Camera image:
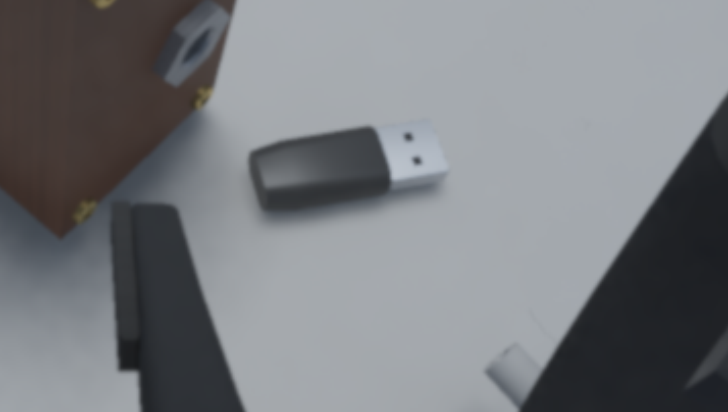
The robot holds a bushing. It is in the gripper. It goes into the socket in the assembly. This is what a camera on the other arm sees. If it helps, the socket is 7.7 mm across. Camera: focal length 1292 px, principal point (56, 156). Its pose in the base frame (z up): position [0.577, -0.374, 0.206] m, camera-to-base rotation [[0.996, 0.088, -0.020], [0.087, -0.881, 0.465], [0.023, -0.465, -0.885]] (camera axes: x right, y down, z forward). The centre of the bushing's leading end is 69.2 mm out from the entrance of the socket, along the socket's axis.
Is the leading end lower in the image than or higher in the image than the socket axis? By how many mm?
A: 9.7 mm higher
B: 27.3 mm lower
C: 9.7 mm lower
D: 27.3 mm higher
C
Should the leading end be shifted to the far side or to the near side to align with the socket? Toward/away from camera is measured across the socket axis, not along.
Near side
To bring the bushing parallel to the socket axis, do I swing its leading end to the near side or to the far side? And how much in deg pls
4° to the far side
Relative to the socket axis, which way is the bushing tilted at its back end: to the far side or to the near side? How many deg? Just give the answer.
4° to the far side
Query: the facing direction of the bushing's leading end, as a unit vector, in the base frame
[-0.71, 0.70, 0.13]
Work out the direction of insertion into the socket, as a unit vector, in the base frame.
[-0.79, 0.62, 0.00]
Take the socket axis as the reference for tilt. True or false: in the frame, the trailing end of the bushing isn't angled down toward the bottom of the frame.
False
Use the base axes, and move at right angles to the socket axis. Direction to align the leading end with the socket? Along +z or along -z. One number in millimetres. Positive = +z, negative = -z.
19.0
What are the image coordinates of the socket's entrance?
(198, 48)
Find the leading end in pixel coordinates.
(499, 356)
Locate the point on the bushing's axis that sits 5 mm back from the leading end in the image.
(521, 380)
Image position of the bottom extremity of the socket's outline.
(183, 66)
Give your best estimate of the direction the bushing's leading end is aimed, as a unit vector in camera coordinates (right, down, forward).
[-0.64, -0.74, 0.22]
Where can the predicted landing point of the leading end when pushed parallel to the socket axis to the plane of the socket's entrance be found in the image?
(183, 106)
